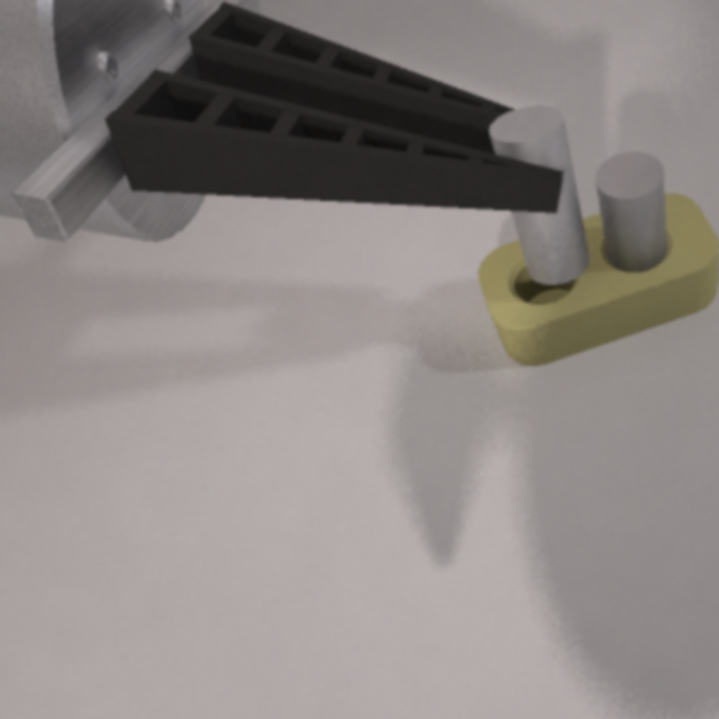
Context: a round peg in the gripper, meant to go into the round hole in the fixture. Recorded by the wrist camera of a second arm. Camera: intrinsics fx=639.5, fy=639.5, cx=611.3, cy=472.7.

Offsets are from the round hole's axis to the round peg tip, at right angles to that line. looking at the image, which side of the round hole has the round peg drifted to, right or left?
right
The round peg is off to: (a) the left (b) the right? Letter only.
b
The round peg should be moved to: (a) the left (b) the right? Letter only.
a
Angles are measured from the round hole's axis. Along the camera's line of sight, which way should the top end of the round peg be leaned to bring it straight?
Toward the camera
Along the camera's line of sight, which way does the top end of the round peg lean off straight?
Away from the camera
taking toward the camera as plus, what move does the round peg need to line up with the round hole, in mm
-1.3 mm
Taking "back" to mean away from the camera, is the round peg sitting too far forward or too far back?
too far forward
